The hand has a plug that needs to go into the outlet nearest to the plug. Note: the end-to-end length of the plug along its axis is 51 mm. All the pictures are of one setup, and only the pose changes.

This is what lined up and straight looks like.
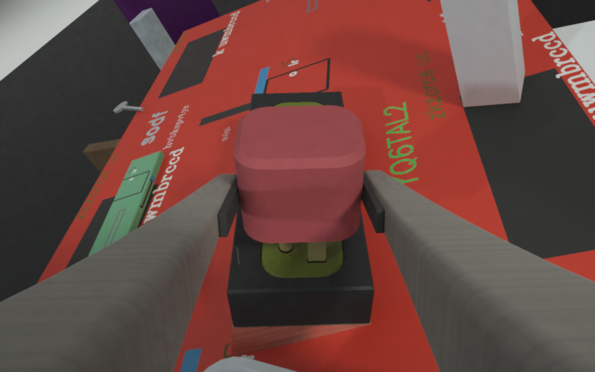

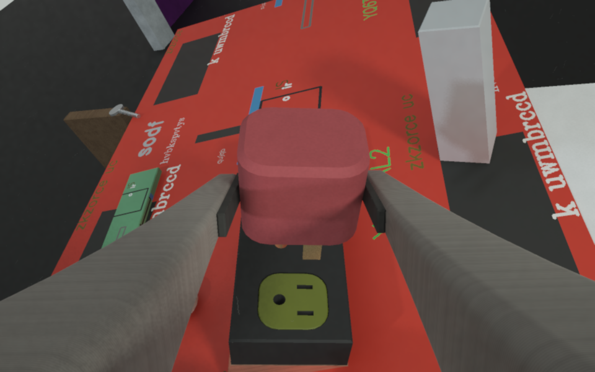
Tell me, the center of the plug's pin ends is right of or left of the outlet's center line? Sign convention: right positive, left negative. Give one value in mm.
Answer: 0.0

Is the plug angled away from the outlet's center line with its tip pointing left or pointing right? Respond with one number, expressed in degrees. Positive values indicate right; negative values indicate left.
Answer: 0

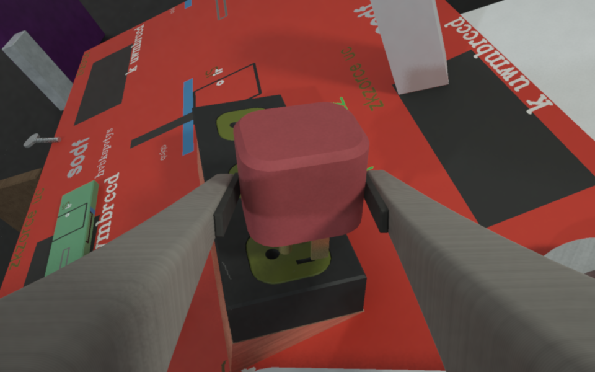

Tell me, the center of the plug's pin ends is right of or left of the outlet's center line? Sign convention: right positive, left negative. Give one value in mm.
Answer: 5.0

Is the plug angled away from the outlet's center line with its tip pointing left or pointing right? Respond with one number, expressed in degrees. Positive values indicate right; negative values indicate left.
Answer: -1

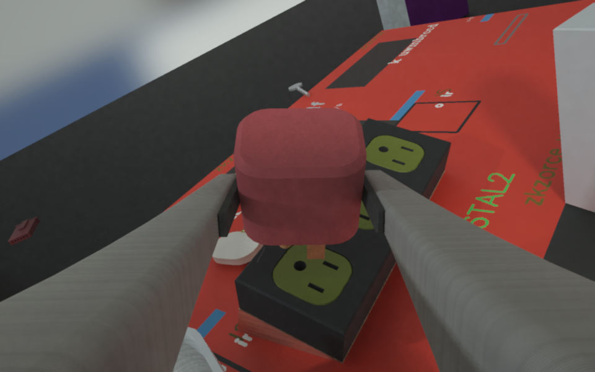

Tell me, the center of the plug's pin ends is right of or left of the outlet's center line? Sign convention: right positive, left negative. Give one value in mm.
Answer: -4.2

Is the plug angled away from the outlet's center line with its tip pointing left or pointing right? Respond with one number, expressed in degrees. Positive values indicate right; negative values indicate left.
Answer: 0

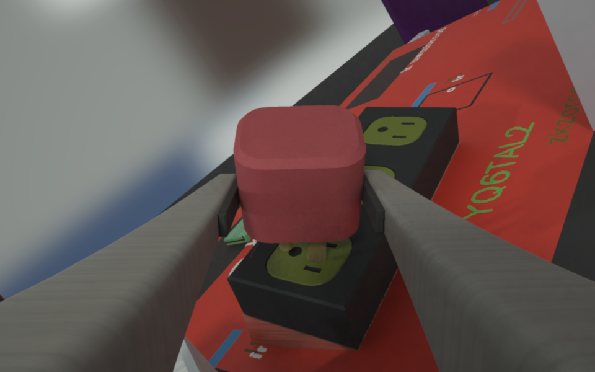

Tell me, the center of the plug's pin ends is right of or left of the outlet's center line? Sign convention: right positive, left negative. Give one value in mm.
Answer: -1.4

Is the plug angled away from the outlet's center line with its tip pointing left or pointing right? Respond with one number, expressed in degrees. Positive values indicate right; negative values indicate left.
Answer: -12

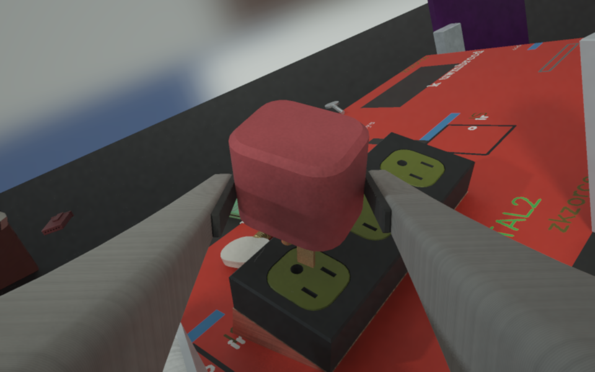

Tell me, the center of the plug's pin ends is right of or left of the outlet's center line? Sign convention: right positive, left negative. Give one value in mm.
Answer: -2.3

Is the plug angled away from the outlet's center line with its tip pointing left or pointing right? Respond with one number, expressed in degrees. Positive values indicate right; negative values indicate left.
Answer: 0

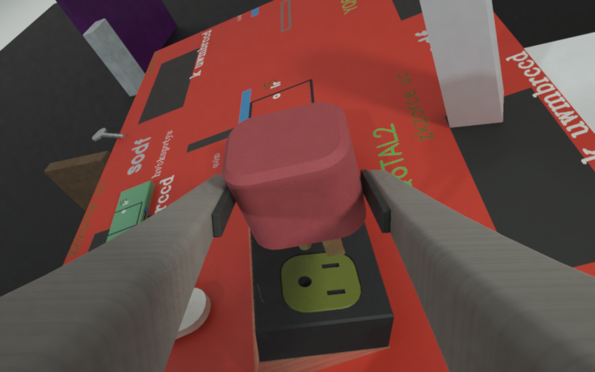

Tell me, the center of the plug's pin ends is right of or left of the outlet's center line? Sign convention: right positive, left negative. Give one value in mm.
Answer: 0.3

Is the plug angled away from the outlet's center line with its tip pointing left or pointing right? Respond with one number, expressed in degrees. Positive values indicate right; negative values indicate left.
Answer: 13

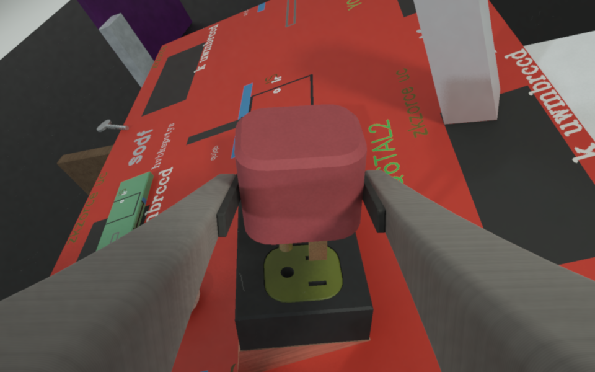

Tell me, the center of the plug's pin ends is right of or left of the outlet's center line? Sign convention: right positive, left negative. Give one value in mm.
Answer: 0.0

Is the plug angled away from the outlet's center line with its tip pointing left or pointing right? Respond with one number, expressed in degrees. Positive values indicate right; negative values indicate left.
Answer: 0
